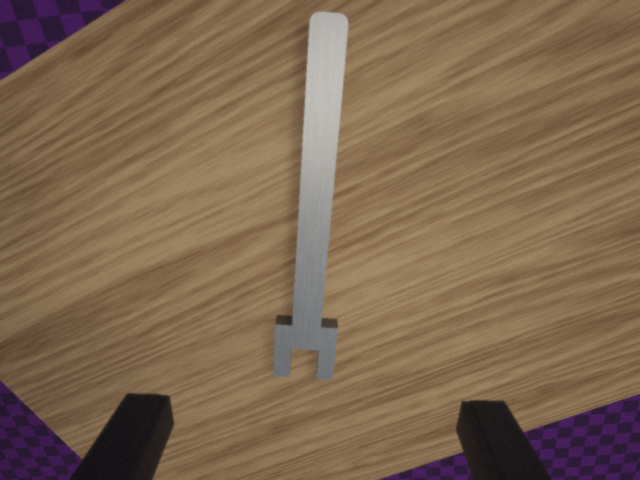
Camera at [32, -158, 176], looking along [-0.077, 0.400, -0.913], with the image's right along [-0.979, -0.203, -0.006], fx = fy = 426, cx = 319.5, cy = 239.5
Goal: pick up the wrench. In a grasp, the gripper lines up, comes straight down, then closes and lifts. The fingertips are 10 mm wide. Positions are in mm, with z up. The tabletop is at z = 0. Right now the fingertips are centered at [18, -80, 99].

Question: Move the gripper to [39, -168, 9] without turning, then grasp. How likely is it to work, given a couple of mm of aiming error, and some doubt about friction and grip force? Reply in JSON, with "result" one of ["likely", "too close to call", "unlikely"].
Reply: {"result": "too close to call"}
